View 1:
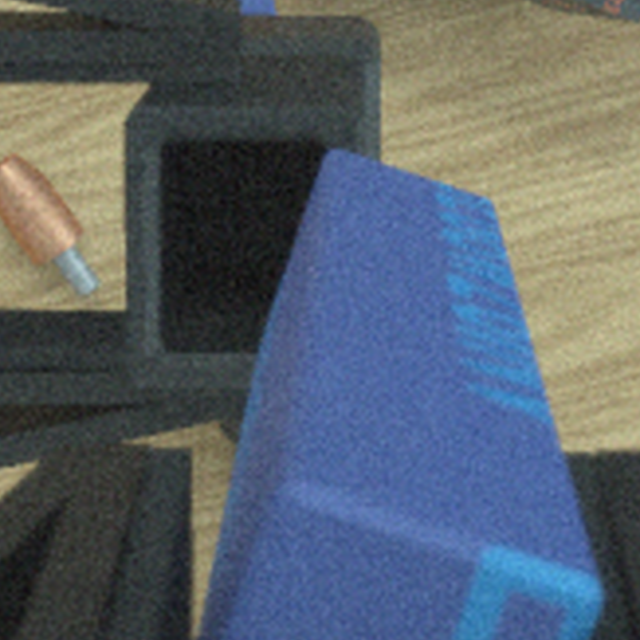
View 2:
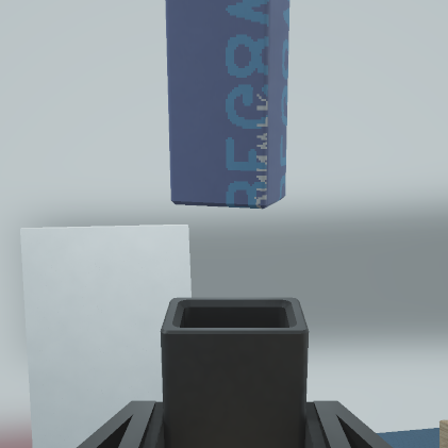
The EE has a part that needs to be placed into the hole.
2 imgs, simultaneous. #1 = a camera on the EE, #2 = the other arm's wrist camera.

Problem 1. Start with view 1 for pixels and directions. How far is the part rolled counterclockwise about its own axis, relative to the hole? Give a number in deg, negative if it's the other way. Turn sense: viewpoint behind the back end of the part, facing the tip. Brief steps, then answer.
Across its tip, its midline runs from [300, 254] to [451, 304]
Matched to the hole, that would run from [296, 278] to [455, 280]
So it's rolled about 18° clockwise
Answer: -18
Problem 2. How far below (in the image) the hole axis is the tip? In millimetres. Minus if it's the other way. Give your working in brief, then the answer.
Tip at [375, 279], hole at [242, 249]
Gap along the axis ≈ 16.0 mm
Pushed straight in, it lands at [376, 240]
Its miss has a component of 9.6 px up in the image
Scale that way ≈ 12.78 px/mm
Offset = 9.6 / 12.78 = 0.8 mm
Answer: -0.8
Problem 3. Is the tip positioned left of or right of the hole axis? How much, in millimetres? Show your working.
Tip at [375, 279], hole at [242, 249]
Gap along the axis ≈ 16.0 mm
Pushed straight in, it lands at [376, 240]
Its miss has a component of 133.5 px right
Scale that way ≈ 12.97 px/mm
Offset = 133.5 / 12.97 = 10.3 mm
Answer: 10.3 mm right
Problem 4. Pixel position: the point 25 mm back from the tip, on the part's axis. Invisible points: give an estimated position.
[375, 356]
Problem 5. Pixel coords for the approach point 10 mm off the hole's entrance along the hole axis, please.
[235, 273]
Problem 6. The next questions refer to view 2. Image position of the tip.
[229, 201]
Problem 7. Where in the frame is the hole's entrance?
[234, 312]
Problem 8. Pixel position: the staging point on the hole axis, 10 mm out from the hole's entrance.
[234, 250]
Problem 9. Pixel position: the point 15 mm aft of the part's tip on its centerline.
[229, 107]
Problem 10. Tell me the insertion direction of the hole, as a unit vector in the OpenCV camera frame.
[0.00, 0.95, 0.31]
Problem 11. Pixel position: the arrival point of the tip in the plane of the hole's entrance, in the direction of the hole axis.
[229, 295]
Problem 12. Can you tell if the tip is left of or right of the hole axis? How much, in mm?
0.8 mm left
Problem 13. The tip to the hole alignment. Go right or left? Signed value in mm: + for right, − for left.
0.8
